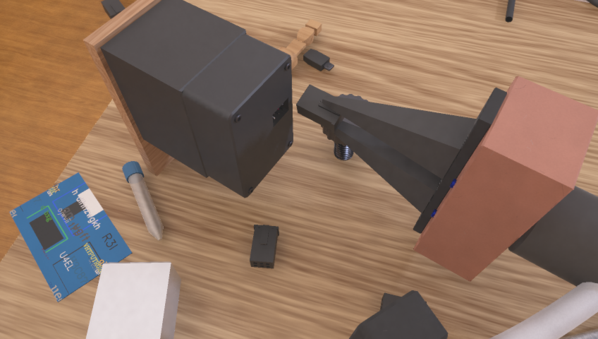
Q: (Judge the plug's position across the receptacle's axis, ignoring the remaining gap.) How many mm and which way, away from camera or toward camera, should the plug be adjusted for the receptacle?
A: 11 mm toward the camera.
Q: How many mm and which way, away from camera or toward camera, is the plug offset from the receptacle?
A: 11 mm away from the camera.
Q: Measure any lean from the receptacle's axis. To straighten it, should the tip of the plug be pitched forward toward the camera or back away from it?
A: The tip should be pitched back away from the camera.
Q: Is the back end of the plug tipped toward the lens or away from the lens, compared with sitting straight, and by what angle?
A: Away from the lens, 4°
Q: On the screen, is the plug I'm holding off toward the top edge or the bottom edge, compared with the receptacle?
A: top
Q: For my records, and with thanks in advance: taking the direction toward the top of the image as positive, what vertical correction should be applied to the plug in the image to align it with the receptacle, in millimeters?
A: -13 mm
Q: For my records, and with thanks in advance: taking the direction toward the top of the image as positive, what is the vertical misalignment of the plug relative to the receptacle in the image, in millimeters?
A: +13 mm
